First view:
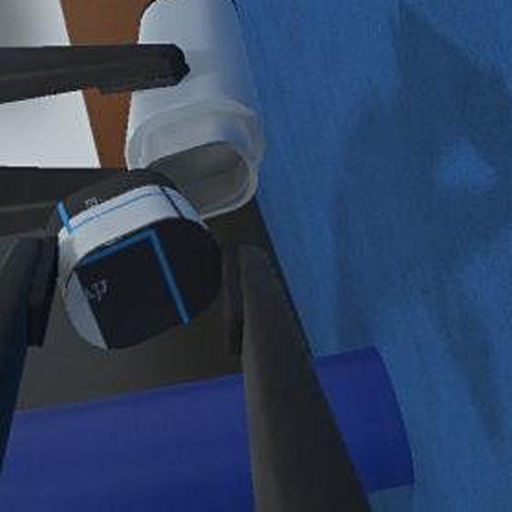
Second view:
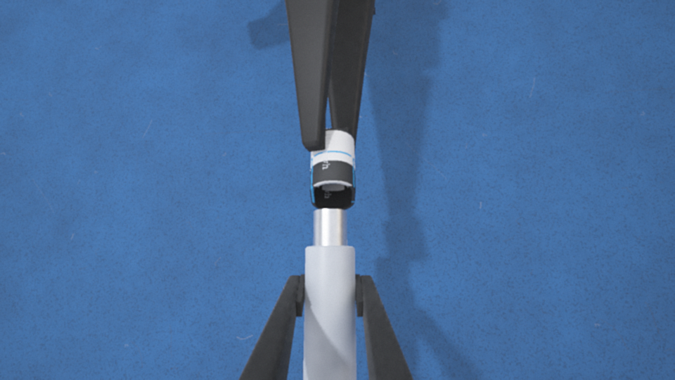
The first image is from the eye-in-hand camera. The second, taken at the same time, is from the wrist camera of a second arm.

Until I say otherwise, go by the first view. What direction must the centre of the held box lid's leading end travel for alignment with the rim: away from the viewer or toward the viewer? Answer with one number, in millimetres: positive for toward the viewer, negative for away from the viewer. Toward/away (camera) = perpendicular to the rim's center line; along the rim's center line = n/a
7

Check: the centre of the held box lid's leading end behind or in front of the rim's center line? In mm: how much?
7 mm behind
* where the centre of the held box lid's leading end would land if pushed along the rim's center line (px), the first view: [116, 215]

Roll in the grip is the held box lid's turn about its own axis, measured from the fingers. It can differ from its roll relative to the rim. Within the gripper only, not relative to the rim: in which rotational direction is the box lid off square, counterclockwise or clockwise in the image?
Counterclockwise

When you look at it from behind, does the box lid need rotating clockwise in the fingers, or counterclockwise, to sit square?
clockwise
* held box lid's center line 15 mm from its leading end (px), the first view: [132, 256]
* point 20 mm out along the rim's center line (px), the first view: [200, 234]
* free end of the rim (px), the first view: [197, 183]

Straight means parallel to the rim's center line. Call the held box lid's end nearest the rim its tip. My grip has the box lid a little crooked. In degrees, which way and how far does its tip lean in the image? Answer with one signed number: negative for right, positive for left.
14.6°

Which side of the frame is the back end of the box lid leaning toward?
Right
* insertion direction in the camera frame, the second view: [0.00, 0.97, -0.23]
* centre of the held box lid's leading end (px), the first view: [115, 224]
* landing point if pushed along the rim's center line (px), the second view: [332, 206]
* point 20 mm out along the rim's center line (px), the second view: [330, 172]
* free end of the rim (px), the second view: [330, 213]
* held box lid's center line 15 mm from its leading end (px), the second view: [332, 167]

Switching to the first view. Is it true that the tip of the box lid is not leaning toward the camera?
Yes

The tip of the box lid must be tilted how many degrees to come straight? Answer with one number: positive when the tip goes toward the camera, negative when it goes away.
+6.1°
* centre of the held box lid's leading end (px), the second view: [332, 197]
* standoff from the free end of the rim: 4 mm
